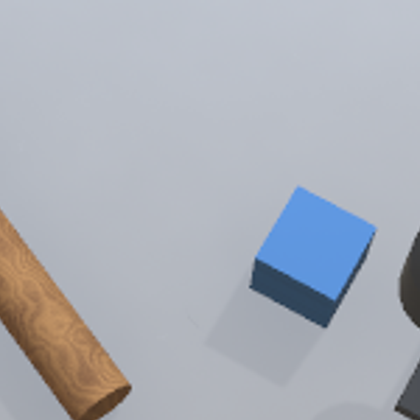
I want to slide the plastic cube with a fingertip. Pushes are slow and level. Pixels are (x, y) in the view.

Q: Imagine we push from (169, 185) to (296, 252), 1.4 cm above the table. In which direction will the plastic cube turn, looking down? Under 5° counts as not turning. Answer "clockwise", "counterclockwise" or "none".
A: none
